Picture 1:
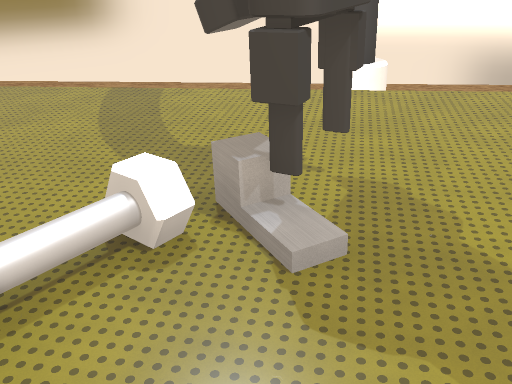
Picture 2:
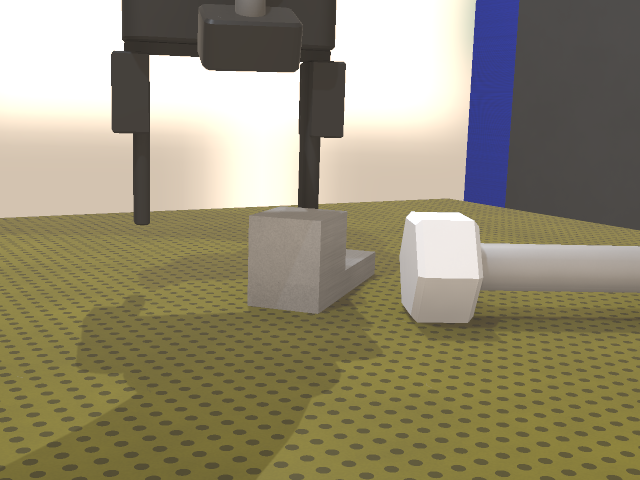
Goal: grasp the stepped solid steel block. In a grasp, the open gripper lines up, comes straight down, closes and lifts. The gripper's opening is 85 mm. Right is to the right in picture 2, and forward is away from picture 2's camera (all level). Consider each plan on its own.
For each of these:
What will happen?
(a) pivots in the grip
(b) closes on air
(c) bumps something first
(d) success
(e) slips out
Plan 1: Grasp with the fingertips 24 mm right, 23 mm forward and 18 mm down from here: b
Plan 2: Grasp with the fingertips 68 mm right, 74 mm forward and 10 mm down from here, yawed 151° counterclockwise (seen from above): b
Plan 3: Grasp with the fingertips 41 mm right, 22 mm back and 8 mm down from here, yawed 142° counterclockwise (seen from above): d
